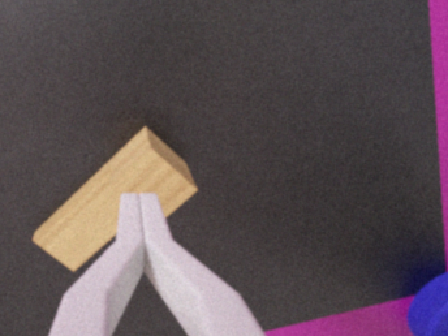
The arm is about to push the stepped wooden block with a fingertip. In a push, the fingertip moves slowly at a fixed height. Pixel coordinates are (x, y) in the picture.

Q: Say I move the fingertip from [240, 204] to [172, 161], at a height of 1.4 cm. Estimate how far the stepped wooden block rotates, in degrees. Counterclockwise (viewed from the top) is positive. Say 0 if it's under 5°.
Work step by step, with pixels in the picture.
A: In the picture, it goes mostly left.
The center of mass is at [126, 191].
The push's line passes above the center of mass.
Pushing left, above the center of mass, turns it counterclockwise.
Answer: 21
